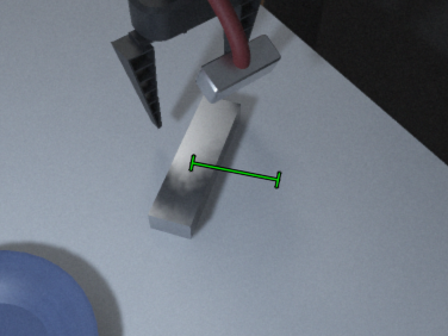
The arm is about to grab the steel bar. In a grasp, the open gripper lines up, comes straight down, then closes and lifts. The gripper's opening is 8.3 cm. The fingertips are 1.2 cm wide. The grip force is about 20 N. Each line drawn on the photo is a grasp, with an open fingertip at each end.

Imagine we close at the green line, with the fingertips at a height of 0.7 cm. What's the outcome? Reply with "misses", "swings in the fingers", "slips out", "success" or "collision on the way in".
collision on the way in
